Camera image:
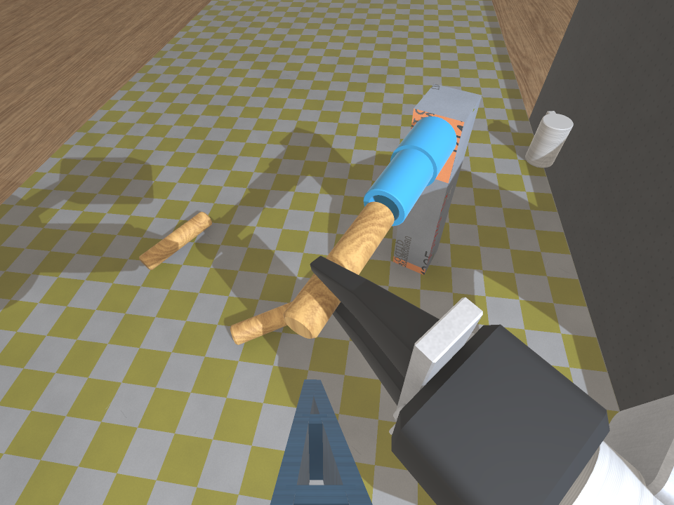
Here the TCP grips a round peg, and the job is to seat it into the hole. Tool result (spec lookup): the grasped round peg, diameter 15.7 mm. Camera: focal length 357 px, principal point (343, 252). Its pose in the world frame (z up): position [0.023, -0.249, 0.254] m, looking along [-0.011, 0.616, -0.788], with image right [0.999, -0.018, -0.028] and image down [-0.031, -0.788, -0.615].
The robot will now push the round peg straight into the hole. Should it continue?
Yes. It's lined up and straight, so slide it straight in.

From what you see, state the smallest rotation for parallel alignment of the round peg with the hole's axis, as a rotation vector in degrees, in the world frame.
[0, 0, 0]

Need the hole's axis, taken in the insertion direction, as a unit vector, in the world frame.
[0.52, 0.86, 0.00]
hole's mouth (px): (383, 208)
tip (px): (380, 213)
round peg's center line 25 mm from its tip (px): (355, 248)
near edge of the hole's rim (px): (390, 199)
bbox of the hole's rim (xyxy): [368, 195, 399, 221]
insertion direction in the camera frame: [0.50, -0.69, 0.52]
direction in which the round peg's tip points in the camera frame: [0.51, -0.69, 0.52]
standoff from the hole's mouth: 3.4 mm
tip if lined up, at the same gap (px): (380, 213)
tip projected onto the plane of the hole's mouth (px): (383, 208)
